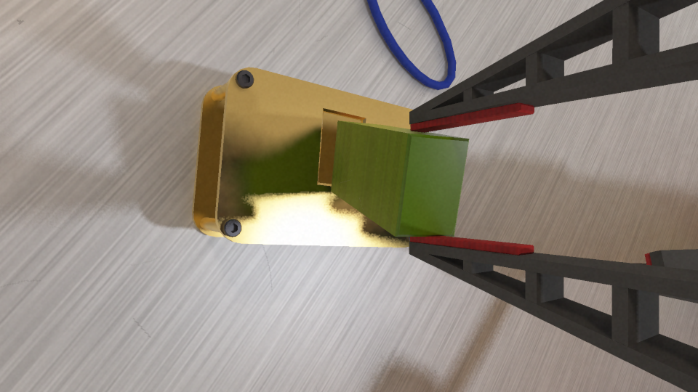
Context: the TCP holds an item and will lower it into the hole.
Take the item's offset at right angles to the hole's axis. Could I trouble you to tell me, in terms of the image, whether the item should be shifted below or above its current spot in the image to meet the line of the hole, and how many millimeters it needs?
Above, 4 mm
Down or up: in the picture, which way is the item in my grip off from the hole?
down
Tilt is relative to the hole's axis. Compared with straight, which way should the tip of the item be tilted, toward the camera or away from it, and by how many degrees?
Toward the camera, 16°
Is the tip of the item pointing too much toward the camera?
No
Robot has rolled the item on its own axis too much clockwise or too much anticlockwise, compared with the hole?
anticlockwise
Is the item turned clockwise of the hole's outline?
No.
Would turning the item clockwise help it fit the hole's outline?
Yes.
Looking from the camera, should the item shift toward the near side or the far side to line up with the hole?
Near side
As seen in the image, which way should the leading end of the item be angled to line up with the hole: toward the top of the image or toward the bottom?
bottom
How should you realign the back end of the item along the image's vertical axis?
Tilt it up
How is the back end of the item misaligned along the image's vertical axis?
Tilted down
